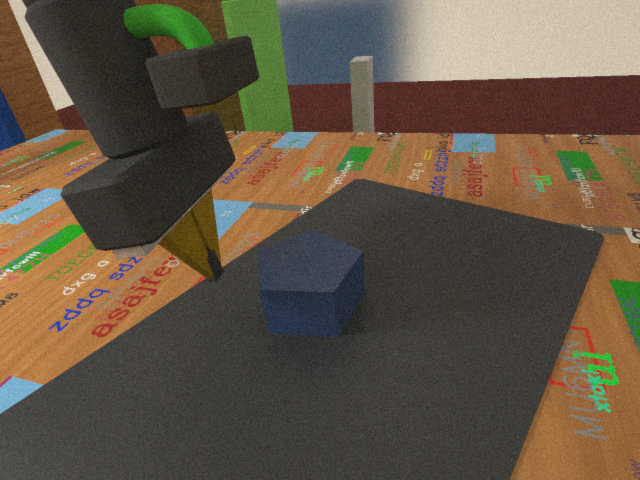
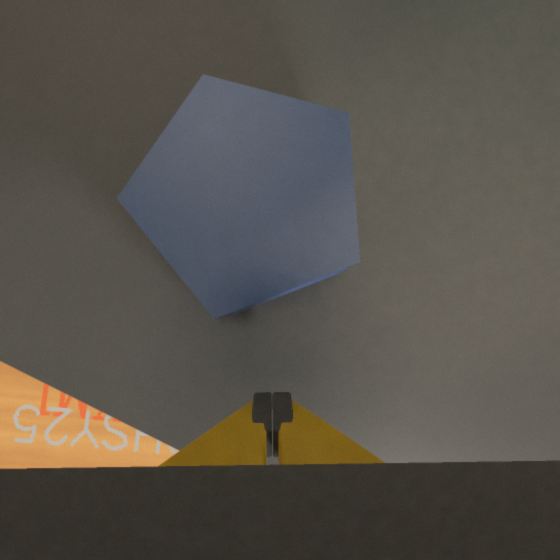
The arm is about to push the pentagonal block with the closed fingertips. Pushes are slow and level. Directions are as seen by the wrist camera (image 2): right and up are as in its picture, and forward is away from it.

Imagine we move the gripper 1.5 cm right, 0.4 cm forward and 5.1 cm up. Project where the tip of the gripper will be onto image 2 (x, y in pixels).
(317, 244)

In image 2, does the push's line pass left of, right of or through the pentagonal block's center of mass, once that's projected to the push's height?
Right of it

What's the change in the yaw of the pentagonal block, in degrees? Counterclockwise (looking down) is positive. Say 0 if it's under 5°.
15

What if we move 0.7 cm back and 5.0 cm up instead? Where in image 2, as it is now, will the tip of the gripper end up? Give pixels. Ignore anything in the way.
(271, 245)

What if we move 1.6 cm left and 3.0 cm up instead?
(221, 309)

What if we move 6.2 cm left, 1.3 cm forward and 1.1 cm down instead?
(96, 423)
